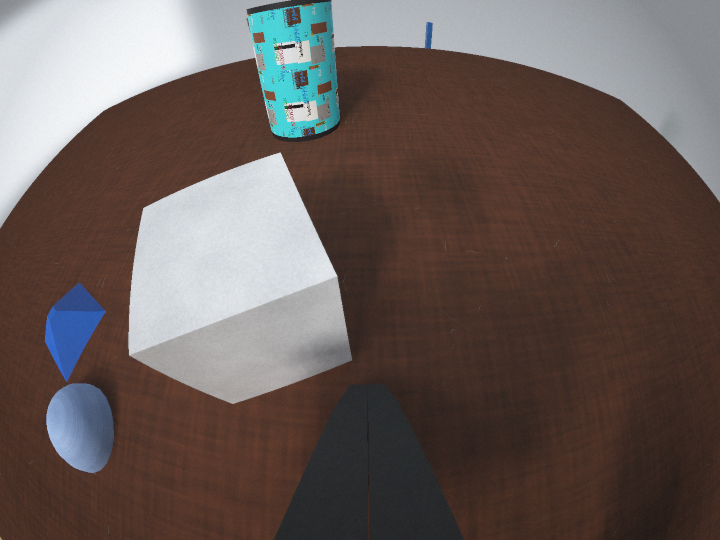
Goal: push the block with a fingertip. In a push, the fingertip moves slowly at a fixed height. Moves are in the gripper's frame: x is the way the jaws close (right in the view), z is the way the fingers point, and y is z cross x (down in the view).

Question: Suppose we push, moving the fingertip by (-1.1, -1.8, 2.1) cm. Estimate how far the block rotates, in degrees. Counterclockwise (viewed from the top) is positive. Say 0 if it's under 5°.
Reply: 16
